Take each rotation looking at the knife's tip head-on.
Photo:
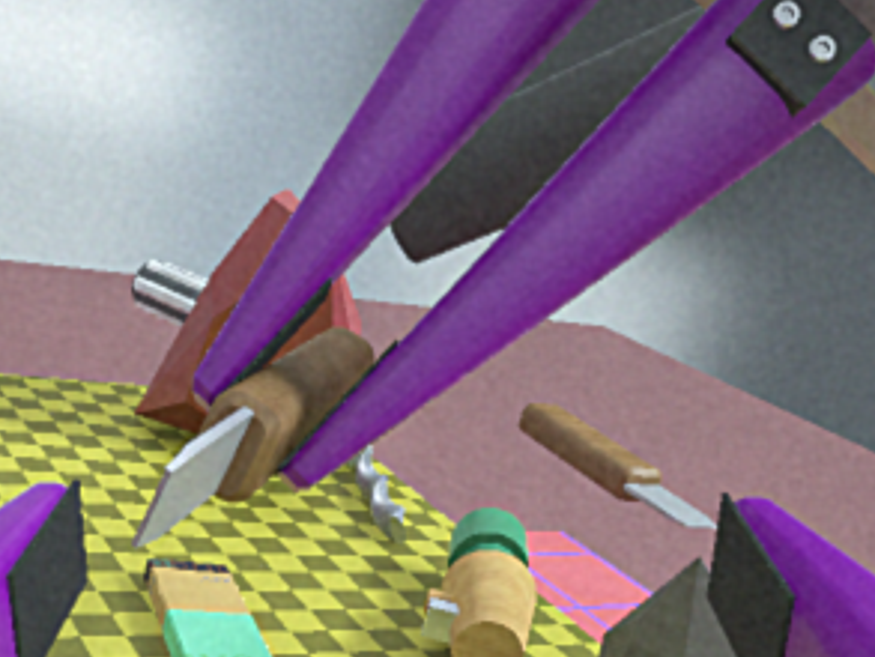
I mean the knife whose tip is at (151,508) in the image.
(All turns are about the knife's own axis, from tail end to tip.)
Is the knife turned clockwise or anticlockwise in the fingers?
Anticlockwise
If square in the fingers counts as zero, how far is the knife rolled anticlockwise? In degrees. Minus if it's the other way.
13
